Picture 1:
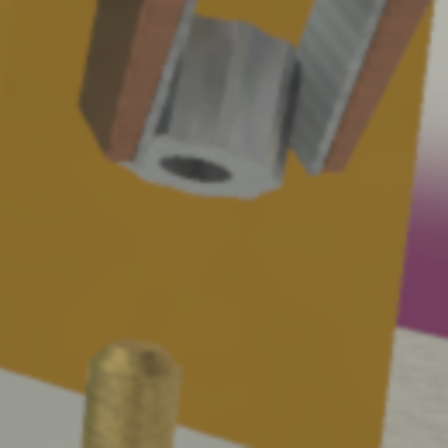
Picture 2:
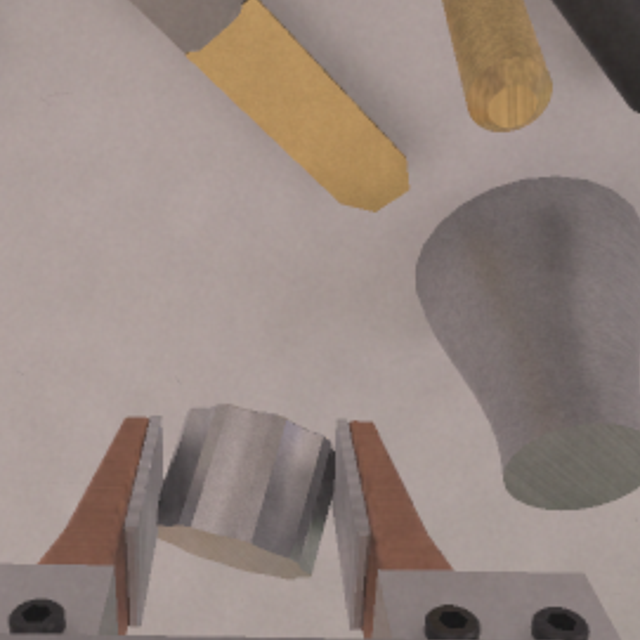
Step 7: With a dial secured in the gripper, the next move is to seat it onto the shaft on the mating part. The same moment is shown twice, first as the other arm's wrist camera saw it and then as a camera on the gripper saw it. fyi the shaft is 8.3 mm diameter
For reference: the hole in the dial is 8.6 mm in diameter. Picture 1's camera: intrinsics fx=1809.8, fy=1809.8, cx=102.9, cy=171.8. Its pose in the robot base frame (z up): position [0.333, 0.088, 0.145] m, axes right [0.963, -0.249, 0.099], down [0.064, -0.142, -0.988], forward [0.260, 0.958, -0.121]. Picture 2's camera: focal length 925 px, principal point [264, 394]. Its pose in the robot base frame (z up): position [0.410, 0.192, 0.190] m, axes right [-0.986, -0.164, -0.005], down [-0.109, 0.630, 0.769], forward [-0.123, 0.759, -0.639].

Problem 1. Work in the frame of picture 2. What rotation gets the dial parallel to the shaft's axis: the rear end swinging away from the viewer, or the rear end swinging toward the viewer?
toward

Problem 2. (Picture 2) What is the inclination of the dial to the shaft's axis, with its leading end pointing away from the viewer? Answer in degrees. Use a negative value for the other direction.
-17

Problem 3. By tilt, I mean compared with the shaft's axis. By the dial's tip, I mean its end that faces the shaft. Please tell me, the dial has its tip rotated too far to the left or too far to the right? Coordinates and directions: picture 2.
Too far to the right.

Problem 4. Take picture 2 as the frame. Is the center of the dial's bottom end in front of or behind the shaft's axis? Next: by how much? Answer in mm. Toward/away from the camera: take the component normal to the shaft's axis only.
behind, 34 mm
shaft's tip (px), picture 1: [137, 345]
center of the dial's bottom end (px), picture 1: [194, 169]
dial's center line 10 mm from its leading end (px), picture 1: [211, 87]
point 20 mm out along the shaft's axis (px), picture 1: [160, 122]
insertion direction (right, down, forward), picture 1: [-0.10, 0.99, 0.12]
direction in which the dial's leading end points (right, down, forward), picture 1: [-0.20, 0.94, -0.29]
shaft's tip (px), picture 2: [512, 107]
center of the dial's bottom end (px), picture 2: [264, 436]
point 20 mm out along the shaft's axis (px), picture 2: [552, 244]
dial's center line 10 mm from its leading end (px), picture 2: [241, 514]
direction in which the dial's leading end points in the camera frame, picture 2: [0.27, -0.90, 0.34]
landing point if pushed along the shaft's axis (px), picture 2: [264, 369]
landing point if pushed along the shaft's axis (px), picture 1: [184, 265]

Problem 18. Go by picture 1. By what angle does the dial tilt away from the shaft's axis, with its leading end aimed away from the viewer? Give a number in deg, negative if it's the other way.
-24

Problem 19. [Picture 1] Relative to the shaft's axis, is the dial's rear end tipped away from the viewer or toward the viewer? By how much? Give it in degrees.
away, 24°
